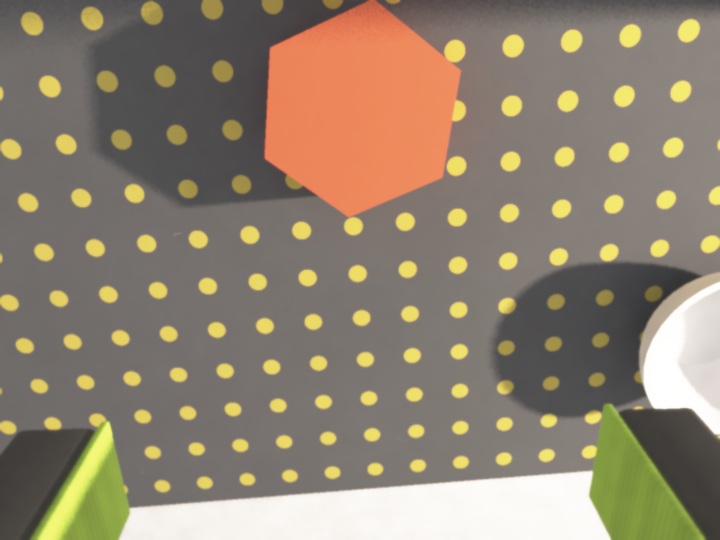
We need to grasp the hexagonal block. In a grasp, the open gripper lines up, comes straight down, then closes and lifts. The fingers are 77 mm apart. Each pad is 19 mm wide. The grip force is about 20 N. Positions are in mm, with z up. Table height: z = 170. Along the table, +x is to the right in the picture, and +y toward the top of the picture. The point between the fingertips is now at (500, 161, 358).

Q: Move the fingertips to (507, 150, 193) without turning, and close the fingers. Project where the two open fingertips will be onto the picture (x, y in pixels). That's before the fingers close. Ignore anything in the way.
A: (276, 215) and (454, 210)

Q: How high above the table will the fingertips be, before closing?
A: 23 mm

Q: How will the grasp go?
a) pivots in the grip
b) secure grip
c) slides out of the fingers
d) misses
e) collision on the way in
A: c
